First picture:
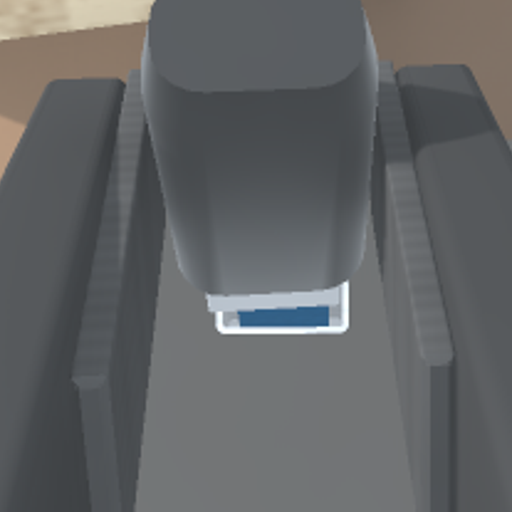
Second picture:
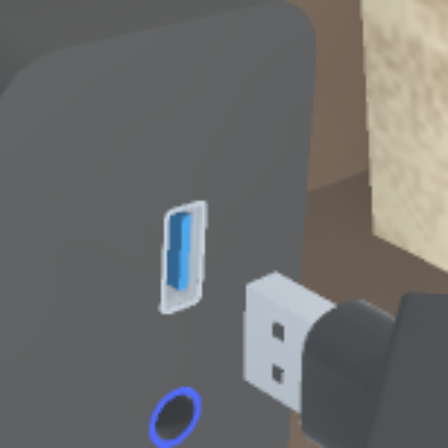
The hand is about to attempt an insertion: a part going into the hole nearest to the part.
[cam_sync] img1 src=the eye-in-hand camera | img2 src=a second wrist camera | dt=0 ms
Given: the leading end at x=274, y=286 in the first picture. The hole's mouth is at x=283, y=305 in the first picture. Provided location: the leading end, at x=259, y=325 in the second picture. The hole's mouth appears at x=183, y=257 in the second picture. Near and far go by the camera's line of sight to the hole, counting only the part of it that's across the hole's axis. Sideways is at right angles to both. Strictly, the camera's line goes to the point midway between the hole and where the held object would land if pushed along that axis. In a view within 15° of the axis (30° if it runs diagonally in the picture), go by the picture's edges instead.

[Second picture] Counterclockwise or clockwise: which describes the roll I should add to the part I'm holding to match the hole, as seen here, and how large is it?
Clockwise, 3°.

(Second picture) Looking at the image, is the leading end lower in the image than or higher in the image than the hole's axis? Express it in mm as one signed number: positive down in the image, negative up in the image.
2.3

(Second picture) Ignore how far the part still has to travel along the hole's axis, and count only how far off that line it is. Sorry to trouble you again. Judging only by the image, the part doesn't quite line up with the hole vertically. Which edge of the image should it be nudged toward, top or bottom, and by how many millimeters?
Top, 2.3 mm

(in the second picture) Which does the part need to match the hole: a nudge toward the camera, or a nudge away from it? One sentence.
It needs a nudge away from the camera.

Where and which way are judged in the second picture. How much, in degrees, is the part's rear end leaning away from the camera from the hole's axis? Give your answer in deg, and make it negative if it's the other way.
0

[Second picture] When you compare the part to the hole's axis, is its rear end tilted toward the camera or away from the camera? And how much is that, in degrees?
0 deg
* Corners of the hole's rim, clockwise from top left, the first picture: x=223, y=283, x=342, y=282, x=342, y=326, x=222, y=328
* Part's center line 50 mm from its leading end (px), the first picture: x=258, y=35
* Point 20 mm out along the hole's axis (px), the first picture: x=279, y=237
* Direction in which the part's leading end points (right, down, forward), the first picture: [-0.13, 0.42, 0.90]
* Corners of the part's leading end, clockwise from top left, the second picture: x=244, y=283, x=276, y=270, x=273, y=365, x=242, y=379
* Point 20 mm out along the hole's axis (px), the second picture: x=297, y=322
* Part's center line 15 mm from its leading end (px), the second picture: x=353, y=380
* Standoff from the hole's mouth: 18.5 mm
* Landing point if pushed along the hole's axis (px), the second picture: x=153, y=263
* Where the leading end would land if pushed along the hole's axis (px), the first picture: x=277, y=345
